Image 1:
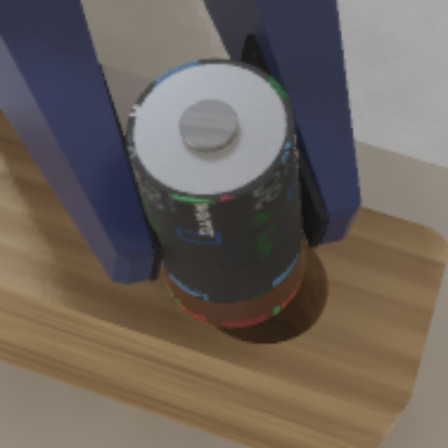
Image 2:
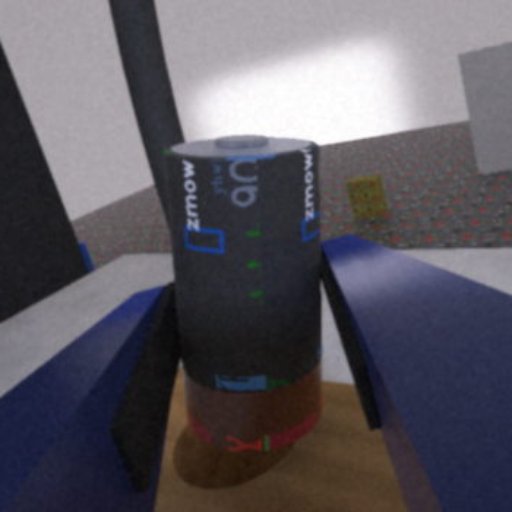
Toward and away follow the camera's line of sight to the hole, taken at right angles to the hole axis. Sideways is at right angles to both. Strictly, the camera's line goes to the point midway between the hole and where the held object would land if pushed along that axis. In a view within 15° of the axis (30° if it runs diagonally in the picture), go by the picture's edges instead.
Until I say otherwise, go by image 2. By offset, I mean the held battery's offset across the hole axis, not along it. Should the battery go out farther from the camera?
Yes
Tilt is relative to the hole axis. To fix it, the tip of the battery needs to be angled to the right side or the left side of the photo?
It needs to be angled to the right side.
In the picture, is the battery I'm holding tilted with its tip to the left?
Yes
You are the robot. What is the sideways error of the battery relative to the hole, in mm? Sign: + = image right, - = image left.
+5 mm
